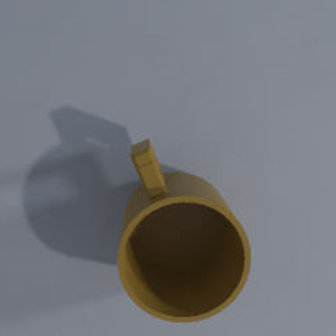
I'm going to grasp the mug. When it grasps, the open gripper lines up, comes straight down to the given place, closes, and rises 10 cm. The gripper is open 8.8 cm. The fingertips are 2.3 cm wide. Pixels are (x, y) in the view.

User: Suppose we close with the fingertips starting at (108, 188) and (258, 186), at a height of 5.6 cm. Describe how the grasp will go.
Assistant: It's held firmly, and lifts cleanly.
